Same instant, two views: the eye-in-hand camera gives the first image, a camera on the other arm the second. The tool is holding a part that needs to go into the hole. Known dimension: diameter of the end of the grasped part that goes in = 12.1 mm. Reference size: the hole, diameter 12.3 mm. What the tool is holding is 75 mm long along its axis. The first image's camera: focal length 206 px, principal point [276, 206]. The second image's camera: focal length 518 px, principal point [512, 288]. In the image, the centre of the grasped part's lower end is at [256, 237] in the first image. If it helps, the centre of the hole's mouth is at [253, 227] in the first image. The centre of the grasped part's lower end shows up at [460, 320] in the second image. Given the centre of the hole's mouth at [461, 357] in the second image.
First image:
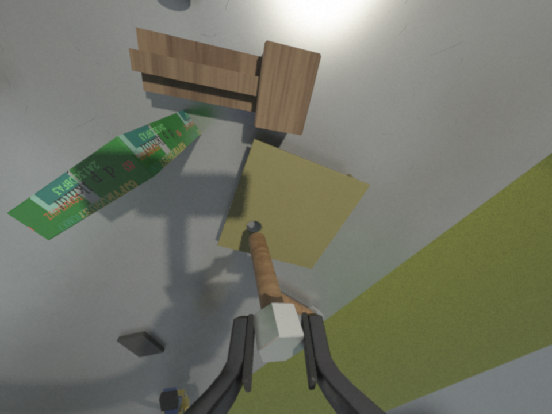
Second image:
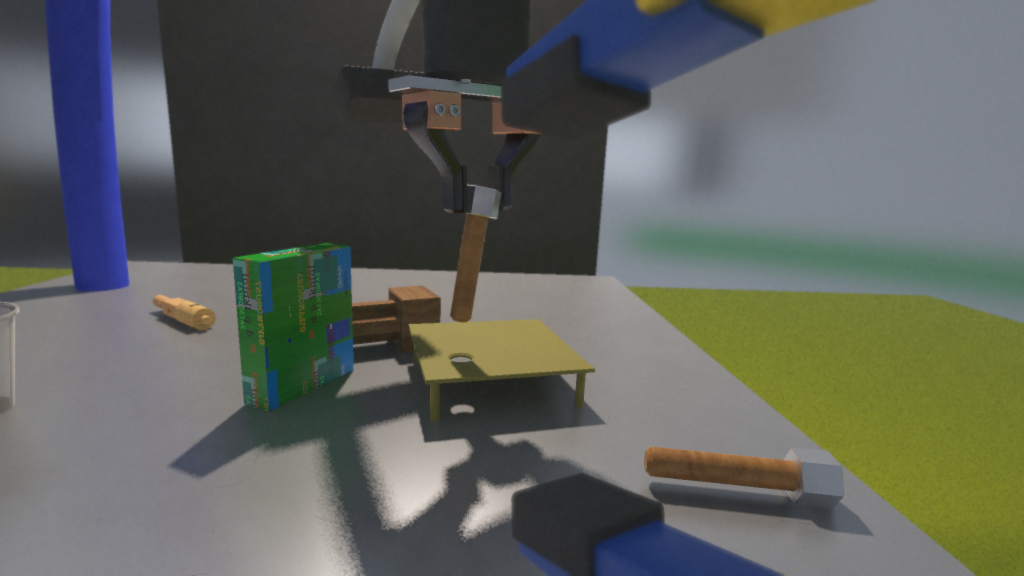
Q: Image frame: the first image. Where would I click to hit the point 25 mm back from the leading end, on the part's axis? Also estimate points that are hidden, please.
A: [262, 262]
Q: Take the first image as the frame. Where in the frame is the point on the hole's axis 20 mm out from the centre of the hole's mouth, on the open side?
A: [253, 244]
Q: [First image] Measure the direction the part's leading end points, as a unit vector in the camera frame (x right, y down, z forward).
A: [-0.23, -0.51, 0.83]
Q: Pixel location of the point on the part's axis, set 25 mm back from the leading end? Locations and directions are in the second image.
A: [467, 277]
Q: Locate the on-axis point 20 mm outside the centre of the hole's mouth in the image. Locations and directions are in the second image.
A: [461, 323]
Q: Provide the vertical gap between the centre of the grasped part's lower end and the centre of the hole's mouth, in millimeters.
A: 19.3
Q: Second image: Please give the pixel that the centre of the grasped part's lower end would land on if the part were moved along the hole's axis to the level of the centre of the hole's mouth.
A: [459, 353]
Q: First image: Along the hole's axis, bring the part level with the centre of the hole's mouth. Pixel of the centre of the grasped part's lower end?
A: [256, 221]
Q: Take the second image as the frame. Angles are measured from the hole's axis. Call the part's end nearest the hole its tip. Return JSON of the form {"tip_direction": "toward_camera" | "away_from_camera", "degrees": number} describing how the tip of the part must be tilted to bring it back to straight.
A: {"tip_direction": "away_from_camera", "degrees": 5}
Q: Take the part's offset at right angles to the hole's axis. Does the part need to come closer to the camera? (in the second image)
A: Yes.
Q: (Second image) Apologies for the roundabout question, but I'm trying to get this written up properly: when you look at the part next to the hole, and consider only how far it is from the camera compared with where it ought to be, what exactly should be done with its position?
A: Move it closer to the camera
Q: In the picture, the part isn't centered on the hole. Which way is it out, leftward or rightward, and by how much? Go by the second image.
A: Leftward, 1.0 mm
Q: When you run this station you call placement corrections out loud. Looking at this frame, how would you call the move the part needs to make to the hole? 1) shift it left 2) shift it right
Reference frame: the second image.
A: 2
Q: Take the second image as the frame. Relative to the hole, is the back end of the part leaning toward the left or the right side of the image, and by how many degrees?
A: Toward the right side, 8 degrees
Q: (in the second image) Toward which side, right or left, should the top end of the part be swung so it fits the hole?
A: left
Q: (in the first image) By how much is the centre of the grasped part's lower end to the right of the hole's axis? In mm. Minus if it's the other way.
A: 2.2
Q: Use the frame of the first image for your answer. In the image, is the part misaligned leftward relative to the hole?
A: No
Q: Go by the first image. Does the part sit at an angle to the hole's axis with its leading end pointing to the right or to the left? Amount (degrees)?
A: 10 deg left
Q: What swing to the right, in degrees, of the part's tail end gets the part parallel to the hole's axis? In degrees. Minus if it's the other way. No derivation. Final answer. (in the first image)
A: -10
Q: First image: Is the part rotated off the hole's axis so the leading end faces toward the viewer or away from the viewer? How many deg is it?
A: 1 deg away
